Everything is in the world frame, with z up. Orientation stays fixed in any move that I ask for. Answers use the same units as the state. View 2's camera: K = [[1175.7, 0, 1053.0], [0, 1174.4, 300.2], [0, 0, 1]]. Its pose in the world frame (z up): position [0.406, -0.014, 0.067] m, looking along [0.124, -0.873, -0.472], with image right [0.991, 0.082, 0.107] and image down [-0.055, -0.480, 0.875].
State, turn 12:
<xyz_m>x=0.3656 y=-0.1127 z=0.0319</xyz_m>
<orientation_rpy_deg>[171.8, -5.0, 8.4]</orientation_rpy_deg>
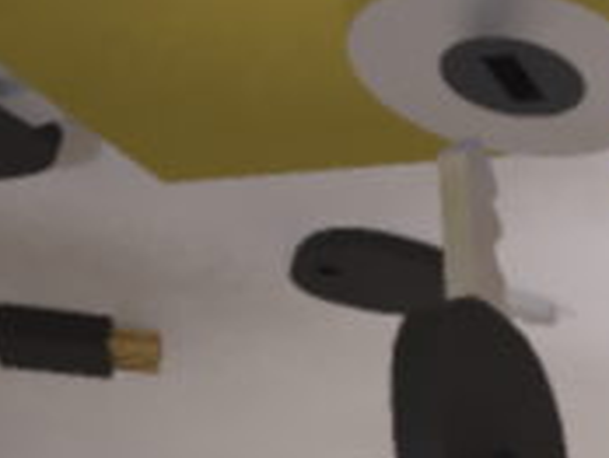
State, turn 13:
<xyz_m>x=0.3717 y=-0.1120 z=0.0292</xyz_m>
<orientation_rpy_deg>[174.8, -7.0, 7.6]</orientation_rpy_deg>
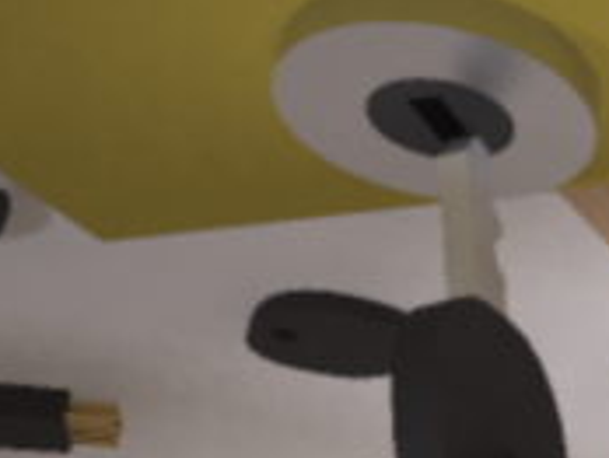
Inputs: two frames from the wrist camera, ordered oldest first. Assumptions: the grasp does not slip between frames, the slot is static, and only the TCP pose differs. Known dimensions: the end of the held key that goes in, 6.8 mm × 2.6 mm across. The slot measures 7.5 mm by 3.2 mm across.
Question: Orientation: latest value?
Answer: [174.8, -7.0, 7.6]

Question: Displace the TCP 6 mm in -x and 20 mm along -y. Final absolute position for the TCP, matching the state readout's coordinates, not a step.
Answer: x=0.3657 y=-0.1320 z=0.0292

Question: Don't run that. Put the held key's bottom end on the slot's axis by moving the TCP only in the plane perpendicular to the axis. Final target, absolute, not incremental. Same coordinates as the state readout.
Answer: x=0.3691 y=-0.1118 z=0.0292

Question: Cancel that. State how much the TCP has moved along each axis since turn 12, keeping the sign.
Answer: x=0.0061 y=0.0007 z=-0.0027
